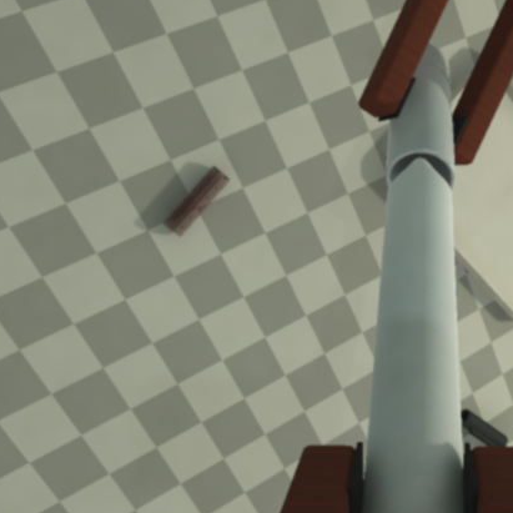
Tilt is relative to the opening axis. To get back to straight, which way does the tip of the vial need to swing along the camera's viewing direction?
Toward the camera
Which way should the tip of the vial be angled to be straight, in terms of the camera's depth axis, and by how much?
Toward the camera, 2°
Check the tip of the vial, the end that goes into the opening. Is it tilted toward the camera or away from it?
Away from it
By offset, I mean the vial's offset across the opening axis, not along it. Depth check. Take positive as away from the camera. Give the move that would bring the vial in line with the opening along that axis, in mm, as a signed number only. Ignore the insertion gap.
+13.5
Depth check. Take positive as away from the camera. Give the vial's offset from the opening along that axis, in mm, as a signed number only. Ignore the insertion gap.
-13.5
